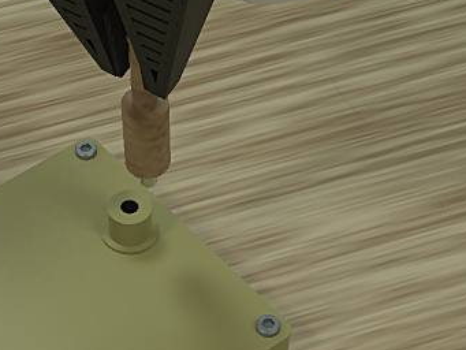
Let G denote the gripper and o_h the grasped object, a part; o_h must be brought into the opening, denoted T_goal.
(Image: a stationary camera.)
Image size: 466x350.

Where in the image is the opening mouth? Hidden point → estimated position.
(129, 206)
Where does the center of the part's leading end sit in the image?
(148, 182)
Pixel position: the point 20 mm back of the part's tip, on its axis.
(146, 133)
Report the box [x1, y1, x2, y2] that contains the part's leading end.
[141, 176, 155, 187]
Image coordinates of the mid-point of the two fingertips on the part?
(140, 75)
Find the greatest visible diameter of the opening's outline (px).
17
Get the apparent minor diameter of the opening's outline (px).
13
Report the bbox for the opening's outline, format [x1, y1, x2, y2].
[121, 200, 138, 213]
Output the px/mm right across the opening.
3.6
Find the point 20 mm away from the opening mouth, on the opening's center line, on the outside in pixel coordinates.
(128, 158)
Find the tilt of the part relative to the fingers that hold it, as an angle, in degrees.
8
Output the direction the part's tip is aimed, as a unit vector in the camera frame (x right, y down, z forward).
[0.07, 0.56, 0.83]
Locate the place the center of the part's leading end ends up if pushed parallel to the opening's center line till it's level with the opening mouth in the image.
(149, 218)
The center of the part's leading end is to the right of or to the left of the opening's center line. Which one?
Right
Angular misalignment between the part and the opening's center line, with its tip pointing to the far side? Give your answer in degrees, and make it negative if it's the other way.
3
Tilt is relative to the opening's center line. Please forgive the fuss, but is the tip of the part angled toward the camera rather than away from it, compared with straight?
No
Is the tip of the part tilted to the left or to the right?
The tip is tilted to the right.
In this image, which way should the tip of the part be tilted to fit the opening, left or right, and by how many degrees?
Left, 2 degrees
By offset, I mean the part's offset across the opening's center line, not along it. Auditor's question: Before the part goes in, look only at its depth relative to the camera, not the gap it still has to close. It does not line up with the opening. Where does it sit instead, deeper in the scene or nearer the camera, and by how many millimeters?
Nearer the camera, 4.3 mm
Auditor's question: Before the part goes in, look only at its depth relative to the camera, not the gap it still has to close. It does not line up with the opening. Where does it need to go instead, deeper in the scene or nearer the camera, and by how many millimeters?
Deeper in the scene, 4.3 mm
